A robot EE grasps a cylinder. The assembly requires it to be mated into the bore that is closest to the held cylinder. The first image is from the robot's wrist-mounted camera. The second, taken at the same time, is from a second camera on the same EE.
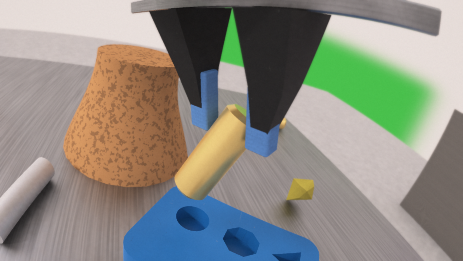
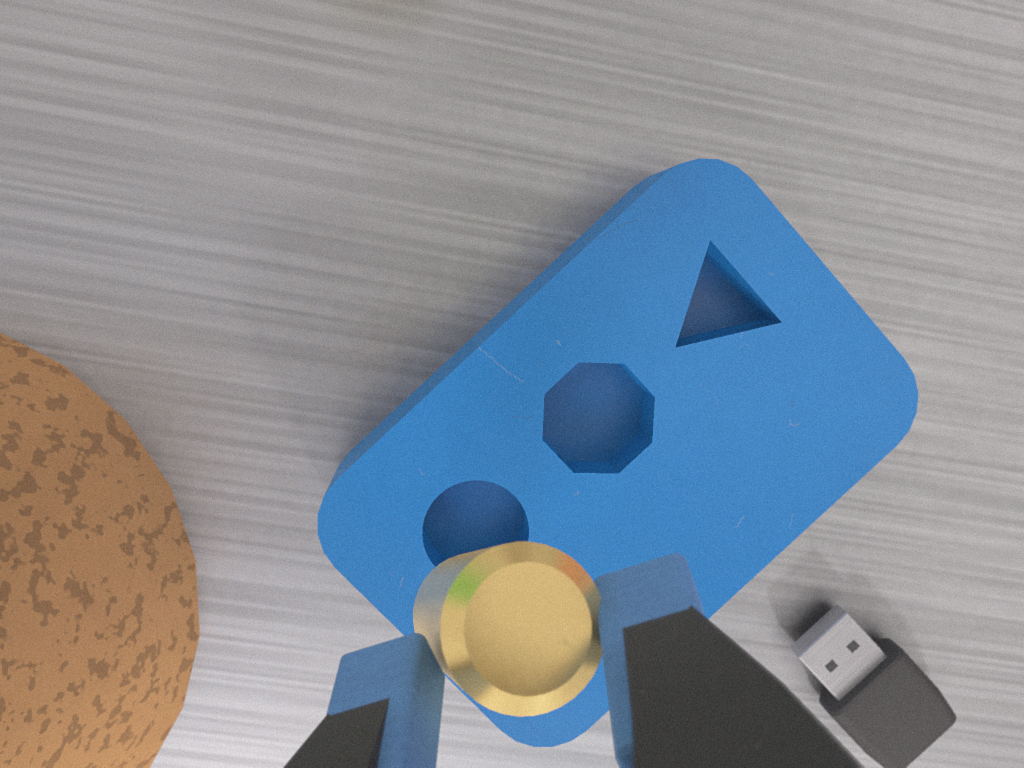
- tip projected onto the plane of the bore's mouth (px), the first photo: (180, 217)
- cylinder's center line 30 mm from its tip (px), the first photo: (229, 137)
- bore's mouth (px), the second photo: (475, 532)
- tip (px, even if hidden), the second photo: (471, 613)
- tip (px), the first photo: (188, 188)

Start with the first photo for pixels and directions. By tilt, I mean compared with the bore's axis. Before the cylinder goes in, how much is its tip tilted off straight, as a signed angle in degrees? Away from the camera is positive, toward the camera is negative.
-6°

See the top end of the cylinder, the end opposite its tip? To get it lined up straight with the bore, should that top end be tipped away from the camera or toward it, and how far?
Toward the camera, 6 degrees.

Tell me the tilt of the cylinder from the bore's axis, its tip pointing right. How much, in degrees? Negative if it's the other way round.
-19

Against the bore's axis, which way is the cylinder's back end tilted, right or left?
right
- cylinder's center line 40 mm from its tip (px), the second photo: (525, 627)
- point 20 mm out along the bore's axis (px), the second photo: (482, 574)
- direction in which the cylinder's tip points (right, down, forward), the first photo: [-0.60, 0.76, 0.27]

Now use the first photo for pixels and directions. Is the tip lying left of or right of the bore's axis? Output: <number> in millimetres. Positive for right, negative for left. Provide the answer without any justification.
-5.7

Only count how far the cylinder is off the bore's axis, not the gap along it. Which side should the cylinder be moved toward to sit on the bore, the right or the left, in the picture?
right
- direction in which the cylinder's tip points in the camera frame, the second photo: [-0.18, 0.21, 0.96]
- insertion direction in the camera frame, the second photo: [-0.09, -0.12, 0.99]

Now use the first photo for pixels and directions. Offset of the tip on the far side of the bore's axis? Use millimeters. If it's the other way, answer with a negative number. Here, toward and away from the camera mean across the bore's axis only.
-1.9

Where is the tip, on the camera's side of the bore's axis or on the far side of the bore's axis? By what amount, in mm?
camera's side, 1.9 mm
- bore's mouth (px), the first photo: (192, 218)
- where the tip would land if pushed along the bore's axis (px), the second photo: (466, 569)
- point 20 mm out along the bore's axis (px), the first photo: (202, 188)
